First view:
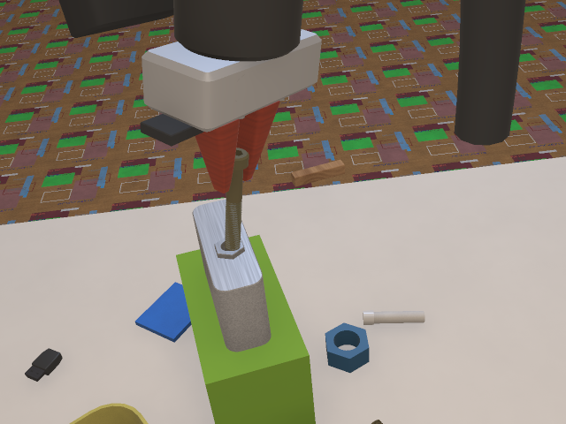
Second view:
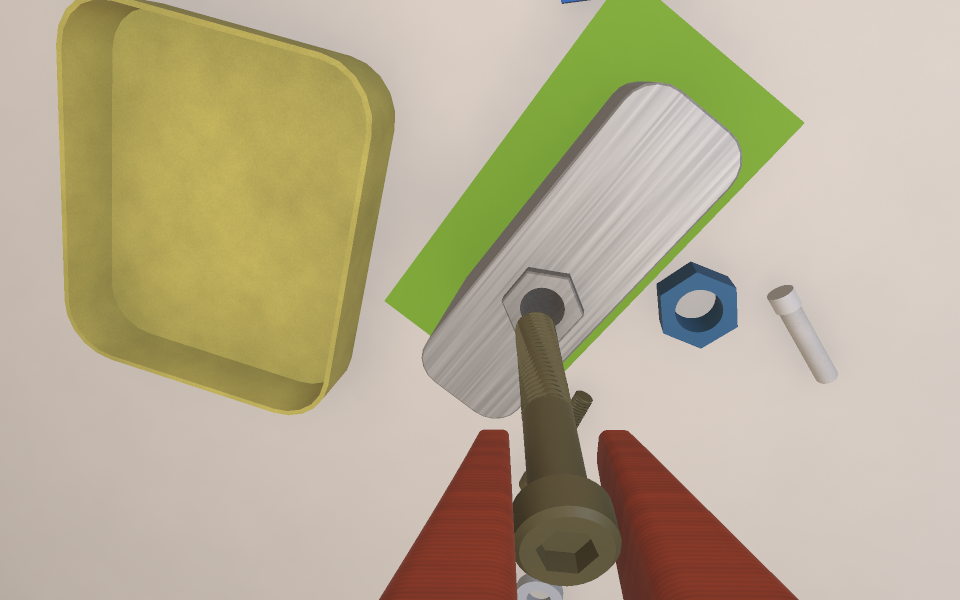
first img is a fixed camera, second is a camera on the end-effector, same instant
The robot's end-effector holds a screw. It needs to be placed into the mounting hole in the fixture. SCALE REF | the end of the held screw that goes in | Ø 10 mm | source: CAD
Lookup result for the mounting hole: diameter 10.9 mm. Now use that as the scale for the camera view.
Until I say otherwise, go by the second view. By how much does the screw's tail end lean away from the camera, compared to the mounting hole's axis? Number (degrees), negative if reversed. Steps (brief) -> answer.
If it were straight, the screw would be seen about 24° from end-on
It's seen about 28° from end-on
Its tail end leans 28 - 24 = 4° away from the camera, so its tip points toward the camera
Answer: +4

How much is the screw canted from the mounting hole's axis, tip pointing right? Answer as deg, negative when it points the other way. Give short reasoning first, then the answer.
Tip at [535, 328]
50 mm back along its center line: [555, 470]
If it were straight, that would be at [509, 449]
The difference has a component of 49.7 px right
At about 6.13 px/mm, that's 49.7 / 6.13 = 8.1 mm
Its tail end leans asin(8.1 / 50) = 9° that way, so its tip points left
Answer: -9

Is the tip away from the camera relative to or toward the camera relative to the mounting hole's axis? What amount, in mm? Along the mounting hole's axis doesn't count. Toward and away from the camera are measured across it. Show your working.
The second view: tip at [535, 328], mounting hole at [542, 308]
The first view: tip at [232, 246], mounting hole at [229, 245]
Let g be the gap along the axis, d the offset away from the second view's camera, and s the offset to the right in the second view
s ≈ -0.7 mm
In the second view it looks 5.1 mm out along the axis: 0.37 g + 0.93 d + 0.01 s = 5.1
In the first view it looks -1.1 mm out along the axis: 0.78 g - 0.53 d + 0.35 s = -1.1
Solving: g = 2.1 mm, d = 4.7 mm
Answer: away, 4.7 mm
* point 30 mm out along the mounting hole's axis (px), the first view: [222, 207]
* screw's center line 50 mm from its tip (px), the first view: [234, 177]
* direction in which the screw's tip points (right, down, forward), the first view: [-0.07, 0.84, 0.54]
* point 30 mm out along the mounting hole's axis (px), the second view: [531, 364]
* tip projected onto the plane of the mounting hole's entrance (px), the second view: [535, 325]
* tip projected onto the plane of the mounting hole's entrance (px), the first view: [232, 249]
